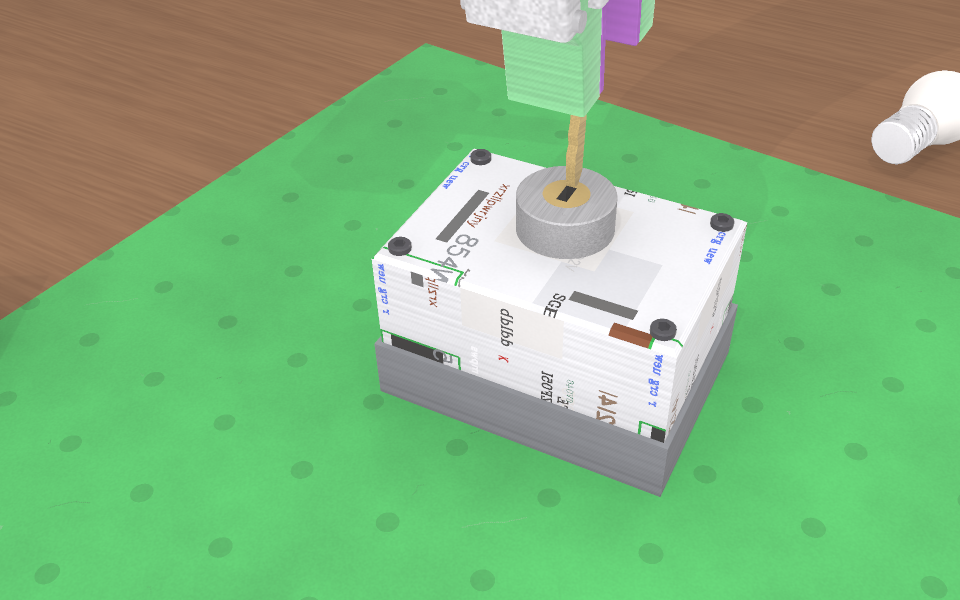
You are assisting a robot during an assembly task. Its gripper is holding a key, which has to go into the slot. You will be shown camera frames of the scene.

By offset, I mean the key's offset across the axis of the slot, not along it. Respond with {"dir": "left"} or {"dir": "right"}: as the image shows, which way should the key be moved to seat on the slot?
{"dir": "left"}
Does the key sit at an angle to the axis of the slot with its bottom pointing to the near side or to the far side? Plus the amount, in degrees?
Near side, 12°
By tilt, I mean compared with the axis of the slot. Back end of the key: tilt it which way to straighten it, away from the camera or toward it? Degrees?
Toward the camera, 12°
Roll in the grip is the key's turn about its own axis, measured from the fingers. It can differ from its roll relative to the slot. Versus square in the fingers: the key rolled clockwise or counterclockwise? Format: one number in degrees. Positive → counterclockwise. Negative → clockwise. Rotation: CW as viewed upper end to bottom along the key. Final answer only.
1
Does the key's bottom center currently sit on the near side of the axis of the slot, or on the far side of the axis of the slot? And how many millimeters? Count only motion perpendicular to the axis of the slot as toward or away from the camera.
Far side, 3.6 mm
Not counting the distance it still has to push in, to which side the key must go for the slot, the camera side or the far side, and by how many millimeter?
To the camera side, 3.6 mm.
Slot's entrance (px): [566, 193]
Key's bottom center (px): [571, 184]
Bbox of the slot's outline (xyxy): [555, 185, 577, 202]
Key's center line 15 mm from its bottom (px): [576, 129]
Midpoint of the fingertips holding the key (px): [583, 60]
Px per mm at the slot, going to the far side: 2.3
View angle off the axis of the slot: 54°
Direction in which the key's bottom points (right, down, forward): [-0.03, 0.87, 0.49]
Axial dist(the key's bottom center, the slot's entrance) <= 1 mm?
Yes
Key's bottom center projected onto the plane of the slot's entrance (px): [571, 185]
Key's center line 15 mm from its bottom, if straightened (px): [574, 135]
